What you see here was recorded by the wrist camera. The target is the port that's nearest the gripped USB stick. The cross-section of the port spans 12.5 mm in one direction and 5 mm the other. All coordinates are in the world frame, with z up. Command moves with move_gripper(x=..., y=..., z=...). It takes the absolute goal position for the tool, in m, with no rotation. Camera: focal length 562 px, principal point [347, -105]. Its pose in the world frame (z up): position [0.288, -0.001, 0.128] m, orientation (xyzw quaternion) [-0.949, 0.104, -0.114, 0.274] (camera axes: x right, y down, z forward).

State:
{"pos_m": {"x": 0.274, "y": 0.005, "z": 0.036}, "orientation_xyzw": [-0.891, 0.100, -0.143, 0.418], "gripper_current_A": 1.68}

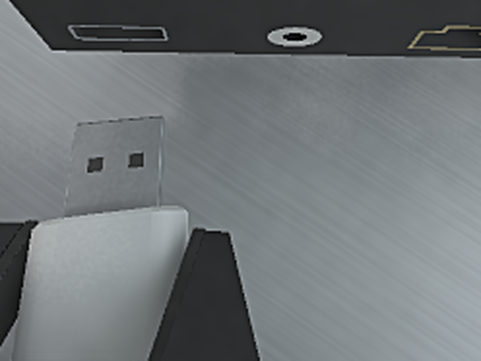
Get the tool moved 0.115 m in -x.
move_gripper(x=0.159, y=0.005, z=0.036)
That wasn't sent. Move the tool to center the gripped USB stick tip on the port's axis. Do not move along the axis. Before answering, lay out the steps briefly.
Now at {"x": 0.274, "y": 0.005, "z": 0.036}
Move by {"x": -0.001, "y": 0.000, "z": 0.007}
x: 0.274 - 0.001 = 0.273
y: 0.005 + 0.000 = 0.005
z: 0.036 + 0.007 = 0.043
=> move_gripper(x=0.273, y=0.005, z=0.043)
